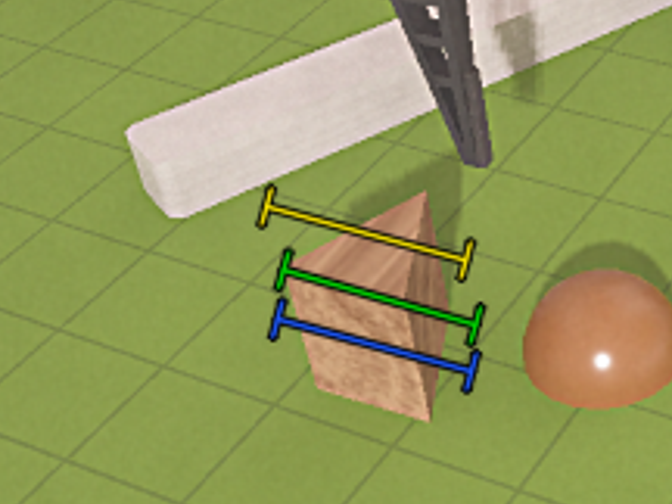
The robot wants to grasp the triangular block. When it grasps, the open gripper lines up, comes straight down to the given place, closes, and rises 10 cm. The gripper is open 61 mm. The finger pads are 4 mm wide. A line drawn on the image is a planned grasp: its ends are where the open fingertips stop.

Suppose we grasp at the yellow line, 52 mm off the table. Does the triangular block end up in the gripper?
No
